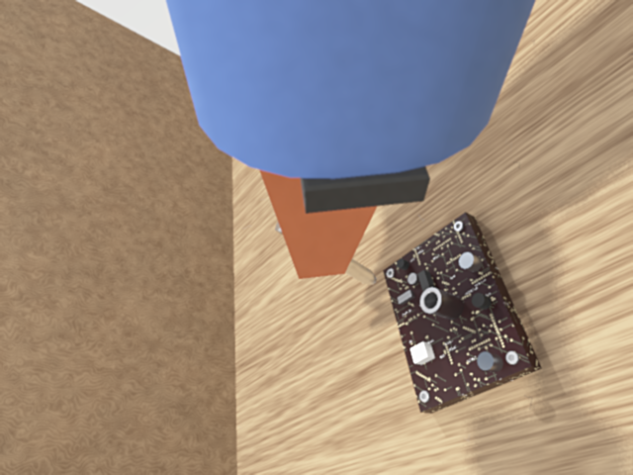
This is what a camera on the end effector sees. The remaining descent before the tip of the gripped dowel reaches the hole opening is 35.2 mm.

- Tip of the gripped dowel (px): (373, 281)
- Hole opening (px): (430, 300)
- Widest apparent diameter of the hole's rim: 17 px
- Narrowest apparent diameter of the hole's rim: 14 px
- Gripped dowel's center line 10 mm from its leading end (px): (354, 269)
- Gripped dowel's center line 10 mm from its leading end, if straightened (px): (355, 275)
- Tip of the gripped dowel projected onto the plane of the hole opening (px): (430, 299)

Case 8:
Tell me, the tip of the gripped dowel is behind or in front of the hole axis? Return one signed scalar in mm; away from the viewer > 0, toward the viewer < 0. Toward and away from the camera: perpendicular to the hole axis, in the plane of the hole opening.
0.4

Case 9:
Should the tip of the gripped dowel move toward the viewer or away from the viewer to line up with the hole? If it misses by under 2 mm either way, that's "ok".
ok

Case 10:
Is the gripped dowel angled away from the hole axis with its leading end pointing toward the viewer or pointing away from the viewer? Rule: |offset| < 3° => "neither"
Toward

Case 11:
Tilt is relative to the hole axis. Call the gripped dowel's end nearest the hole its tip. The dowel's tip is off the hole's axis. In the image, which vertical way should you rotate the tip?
Up

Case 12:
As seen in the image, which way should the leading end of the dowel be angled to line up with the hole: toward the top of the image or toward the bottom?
top

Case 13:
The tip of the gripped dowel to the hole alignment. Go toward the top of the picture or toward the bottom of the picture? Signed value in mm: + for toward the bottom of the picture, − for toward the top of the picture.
0.4
